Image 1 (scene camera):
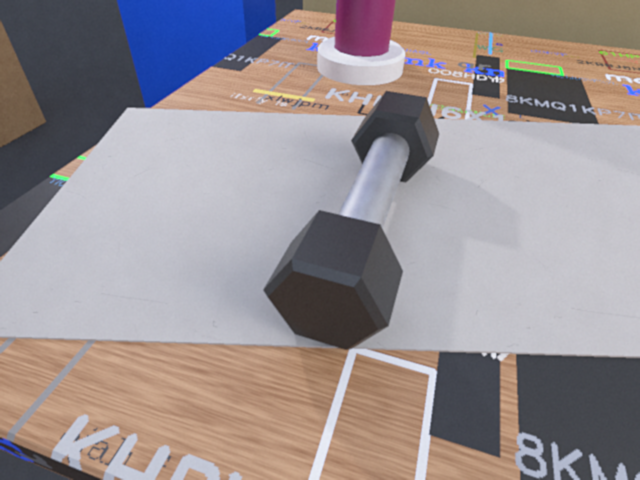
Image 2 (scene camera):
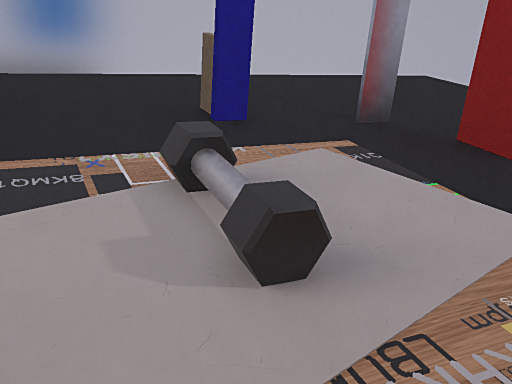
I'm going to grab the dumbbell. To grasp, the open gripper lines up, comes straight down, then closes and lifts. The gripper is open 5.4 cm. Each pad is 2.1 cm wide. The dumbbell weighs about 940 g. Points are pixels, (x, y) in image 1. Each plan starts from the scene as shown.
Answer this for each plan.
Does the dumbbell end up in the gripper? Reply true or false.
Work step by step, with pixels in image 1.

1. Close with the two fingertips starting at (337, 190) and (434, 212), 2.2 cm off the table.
Way in: clear.
The fingers overlap it by 1.3 cm from their tips.
Width at the pads: 2.3 cm
Once gripped, the pads press on it head-on.
Weight: about 940 g
Center of mass: (372, 193), 0.3 cm horizontally from the middle of where it's gripped
The pads can hold that.
Answer: true

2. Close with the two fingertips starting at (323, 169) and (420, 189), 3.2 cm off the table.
Way in: clear.
The fingers overlap it by 0.3 cm from their tips.
They meet a corner or a slope.
That's too steep for friction to hold.
Answer: false

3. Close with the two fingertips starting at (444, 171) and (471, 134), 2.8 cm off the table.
Way in: clear.
Between the pads: nothing. They close 0.6 cm to the side of it.
Answer: false

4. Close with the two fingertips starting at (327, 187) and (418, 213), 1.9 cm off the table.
Way in: clear.
The fingers overlap it by 1.7 cm from their tips.
Width at the pads: 2.5 cm
Once gripped, the pads press on it about 5° from head-on.
Weight: about 940 g
Center of mass: (372, 193), 0.1 cm horizontally from the middle of where it's gripped
The pads can hold that.
Answer: true

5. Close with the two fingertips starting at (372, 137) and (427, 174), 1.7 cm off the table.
Way in: a finger hits the dumbbell at (384, 94).
Answer: false

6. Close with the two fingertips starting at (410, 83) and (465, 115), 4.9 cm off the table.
Way in: clear.
Between the pads: nothing. They close 0.2 cm short of it.
Answer: false
